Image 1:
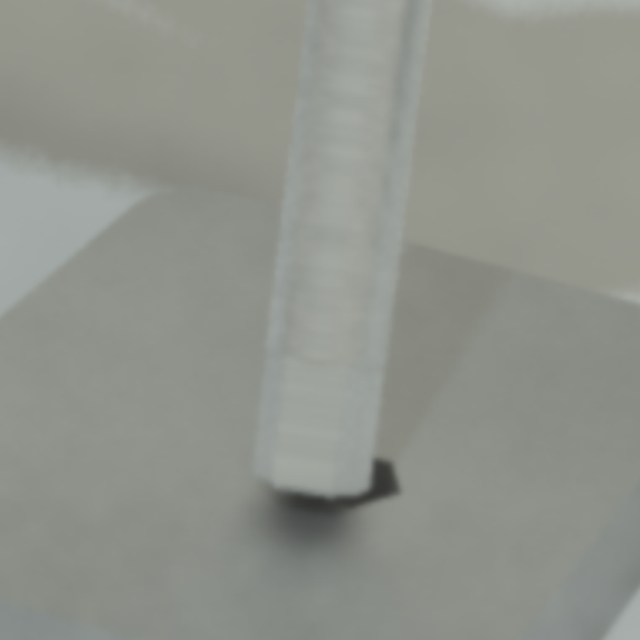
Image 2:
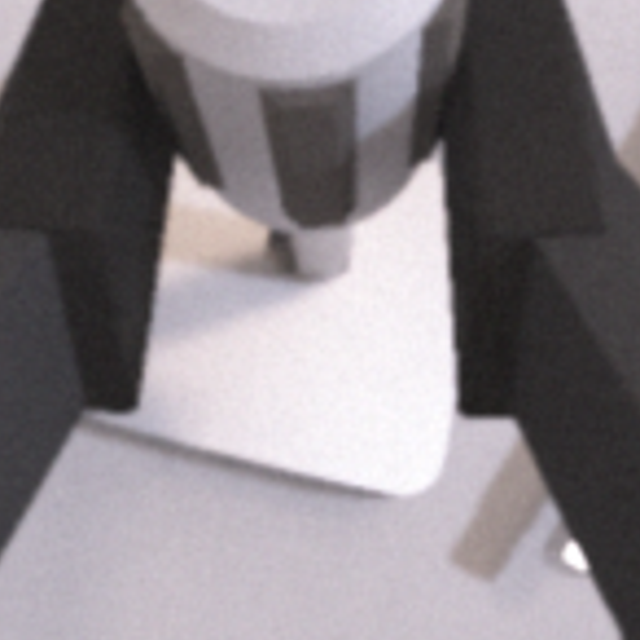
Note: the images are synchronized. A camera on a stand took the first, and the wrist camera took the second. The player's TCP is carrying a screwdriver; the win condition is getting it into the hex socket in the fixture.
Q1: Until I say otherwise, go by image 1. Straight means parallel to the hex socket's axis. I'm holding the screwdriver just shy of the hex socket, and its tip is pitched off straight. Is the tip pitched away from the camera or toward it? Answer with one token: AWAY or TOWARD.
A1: TOWARD

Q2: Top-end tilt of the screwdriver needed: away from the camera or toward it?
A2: The top end needs tilting 20° toward the camera.

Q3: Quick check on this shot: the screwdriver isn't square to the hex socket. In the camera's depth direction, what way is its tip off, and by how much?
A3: Toward the camera, 20°

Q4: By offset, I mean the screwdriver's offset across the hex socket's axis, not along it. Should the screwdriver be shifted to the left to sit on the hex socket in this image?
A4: No

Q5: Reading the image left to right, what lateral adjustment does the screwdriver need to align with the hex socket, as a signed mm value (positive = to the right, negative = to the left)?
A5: +2 mm

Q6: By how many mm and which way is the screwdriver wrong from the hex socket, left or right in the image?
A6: 2 mm left

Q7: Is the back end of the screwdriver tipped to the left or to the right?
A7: right

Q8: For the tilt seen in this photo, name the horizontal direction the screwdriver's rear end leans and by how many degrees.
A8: Right, 2°

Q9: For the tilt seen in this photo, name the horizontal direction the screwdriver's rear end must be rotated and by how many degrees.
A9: Left, 2°

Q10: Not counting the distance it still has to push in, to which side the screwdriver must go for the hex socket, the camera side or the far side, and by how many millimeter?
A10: To the far side, 4 mm.

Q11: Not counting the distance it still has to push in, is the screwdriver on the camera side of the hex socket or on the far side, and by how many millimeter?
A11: On the camera side, 4 mm.

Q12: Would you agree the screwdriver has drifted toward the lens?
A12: Yes
